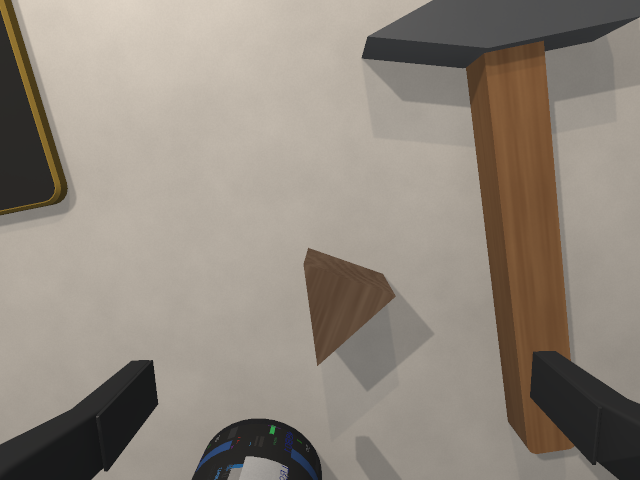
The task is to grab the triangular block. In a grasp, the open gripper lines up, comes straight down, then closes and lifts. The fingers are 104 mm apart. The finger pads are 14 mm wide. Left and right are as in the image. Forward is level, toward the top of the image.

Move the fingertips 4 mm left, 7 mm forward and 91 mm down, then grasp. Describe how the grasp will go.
It's held firmly, and lifts cleanly.

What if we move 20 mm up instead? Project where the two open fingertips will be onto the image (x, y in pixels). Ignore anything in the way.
[116, 431] and [584, 424]

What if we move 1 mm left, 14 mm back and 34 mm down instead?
[198, 366] and [474, 359]

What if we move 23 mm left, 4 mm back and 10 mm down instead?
[99, 374] and [435, 367]

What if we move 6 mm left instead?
[134, 381] and [508, 374]
